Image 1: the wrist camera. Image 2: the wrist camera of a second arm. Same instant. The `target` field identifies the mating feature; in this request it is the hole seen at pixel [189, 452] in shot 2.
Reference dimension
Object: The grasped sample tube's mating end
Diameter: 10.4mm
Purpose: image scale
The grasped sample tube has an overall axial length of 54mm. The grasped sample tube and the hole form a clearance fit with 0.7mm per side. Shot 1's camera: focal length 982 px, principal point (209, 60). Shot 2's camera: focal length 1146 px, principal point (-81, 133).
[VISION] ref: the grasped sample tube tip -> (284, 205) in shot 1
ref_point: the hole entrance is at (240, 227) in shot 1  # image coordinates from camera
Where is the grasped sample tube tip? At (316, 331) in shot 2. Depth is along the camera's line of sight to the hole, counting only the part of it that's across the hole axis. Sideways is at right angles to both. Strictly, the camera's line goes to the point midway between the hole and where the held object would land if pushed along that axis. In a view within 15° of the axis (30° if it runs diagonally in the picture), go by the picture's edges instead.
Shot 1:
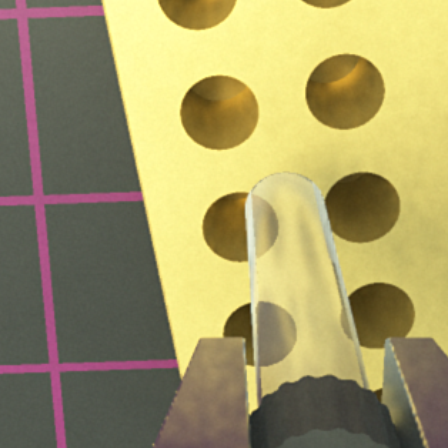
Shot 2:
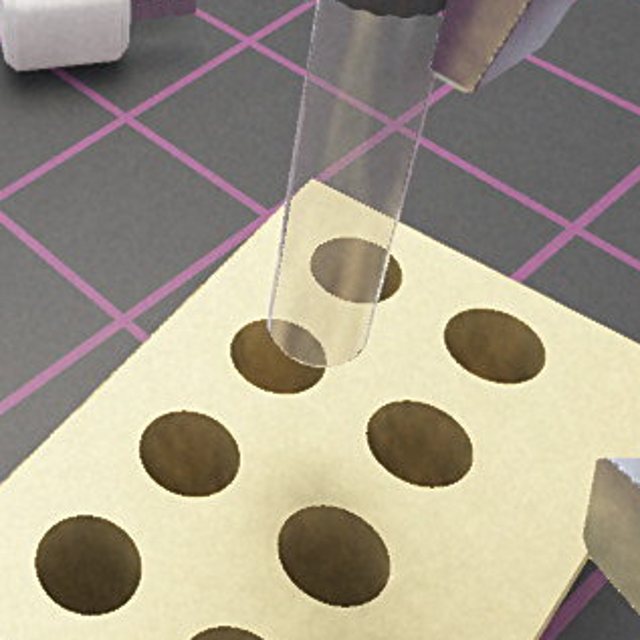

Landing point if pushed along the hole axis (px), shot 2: (293, 428)
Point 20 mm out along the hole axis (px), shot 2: (202, 348)
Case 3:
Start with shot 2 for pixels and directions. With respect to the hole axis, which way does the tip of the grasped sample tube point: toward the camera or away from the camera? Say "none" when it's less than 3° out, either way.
none
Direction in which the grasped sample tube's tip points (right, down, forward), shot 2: [0.10, 0.74, 0.67]
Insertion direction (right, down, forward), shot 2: [0.09, 0.74, 0.67]
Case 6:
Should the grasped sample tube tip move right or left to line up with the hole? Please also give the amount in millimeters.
Left, 11 mm
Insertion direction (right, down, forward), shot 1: [0.00, -0.27, 0.96]
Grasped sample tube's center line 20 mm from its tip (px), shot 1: (296, 281)
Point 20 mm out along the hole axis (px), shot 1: (244, 292)
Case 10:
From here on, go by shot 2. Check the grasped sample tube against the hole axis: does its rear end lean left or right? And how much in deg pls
Left, 1°
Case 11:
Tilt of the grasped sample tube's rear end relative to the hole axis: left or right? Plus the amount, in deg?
Left, 1°
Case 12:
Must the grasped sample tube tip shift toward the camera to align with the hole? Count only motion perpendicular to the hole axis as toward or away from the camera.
Yes
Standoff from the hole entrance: 19 mm
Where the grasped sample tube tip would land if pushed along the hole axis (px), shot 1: (275, 154)
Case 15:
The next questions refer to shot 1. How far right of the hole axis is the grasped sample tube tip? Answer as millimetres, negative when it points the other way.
7
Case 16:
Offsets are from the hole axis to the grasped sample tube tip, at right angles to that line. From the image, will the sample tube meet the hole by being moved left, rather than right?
Yes
